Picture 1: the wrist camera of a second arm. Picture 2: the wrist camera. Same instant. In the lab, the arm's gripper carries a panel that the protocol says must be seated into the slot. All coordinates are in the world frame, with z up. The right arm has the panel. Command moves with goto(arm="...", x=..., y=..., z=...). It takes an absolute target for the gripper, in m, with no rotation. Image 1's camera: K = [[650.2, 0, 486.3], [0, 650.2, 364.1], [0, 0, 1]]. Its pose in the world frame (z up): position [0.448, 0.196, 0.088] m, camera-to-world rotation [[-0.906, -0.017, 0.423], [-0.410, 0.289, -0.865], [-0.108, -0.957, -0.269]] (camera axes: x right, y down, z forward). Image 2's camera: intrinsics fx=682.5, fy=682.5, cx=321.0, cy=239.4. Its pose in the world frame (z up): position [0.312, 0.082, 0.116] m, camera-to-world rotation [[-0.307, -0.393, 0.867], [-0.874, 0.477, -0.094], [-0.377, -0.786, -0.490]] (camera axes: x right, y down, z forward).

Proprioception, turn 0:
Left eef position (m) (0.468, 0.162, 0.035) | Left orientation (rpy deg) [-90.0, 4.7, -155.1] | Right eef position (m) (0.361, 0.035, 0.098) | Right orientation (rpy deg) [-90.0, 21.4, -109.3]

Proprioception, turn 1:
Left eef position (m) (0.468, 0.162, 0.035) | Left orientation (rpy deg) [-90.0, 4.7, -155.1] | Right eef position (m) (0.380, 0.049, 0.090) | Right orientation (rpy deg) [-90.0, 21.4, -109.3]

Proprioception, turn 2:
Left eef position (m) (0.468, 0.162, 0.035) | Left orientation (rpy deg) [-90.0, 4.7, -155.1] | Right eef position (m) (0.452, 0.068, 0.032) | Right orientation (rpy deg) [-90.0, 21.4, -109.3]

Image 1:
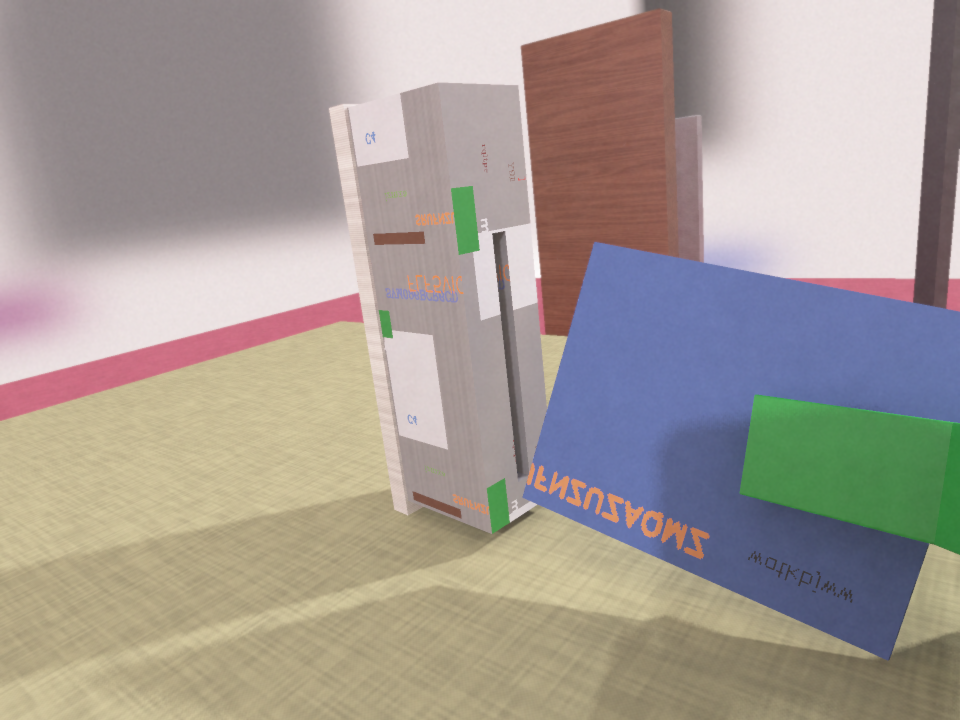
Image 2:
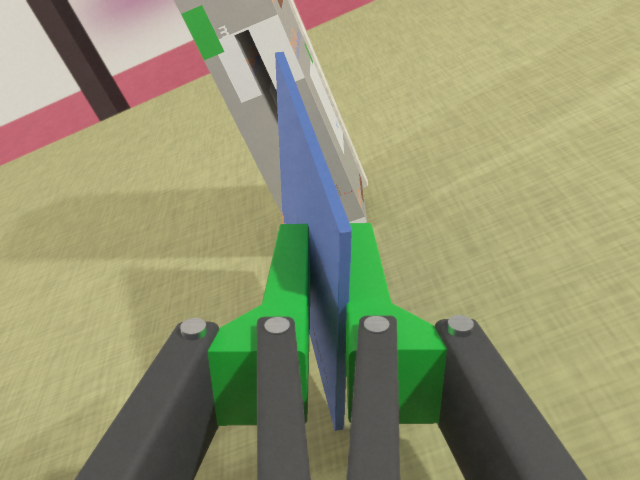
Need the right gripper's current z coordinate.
0.032 m
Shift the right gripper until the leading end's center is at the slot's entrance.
goto(arm="right", x=0.466, y=0.063, z=0.033)
